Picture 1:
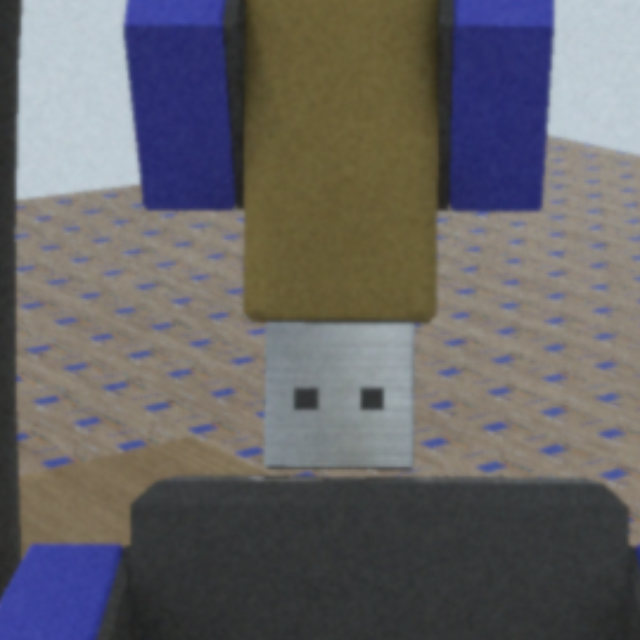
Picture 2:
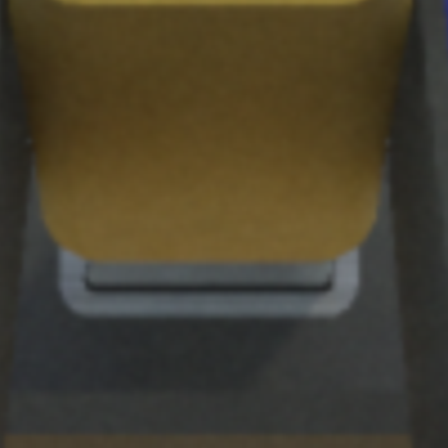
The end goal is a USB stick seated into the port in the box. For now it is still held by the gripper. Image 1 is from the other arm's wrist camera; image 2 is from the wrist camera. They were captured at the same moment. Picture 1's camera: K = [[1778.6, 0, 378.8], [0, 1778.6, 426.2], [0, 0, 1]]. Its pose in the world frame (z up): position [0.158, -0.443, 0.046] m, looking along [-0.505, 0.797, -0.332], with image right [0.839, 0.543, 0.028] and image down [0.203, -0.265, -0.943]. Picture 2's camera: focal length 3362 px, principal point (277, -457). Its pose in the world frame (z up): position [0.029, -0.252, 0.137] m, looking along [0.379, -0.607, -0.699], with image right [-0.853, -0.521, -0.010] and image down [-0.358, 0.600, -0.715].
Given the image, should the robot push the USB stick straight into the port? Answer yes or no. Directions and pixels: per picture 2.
Yes. It's lined up and straight, so guide it straight in.
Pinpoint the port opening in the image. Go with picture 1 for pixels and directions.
(339, 479)
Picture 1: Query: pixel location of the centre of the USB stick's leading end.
(339, 468)
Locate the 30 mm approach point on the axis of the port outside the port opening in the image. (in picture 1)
(341, 110)
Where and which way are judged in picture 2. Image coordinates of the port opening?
(209, 244)
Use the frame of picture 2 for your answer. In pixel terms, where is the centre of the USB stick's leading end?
(209, 240)
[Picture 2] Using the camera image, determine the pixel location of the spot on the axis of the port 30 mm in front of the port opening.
(210, 57)
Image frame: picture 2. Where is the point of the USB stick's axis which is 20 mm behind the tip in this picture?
(209, 122)
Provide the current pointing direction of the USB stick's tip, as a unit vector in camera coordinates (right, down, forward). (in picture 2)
[-0.02, 0.45, 0.89]
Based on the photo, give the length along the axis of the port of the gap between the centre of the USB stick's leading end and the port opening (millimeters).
1
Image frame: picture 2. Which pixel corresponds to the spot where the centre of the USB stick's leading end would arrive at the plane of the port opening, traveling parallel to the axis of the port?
(209, 244)
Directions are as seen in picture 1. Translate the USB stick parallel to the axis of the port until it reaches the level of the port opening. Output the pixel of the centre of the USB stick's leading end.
(339, 479)
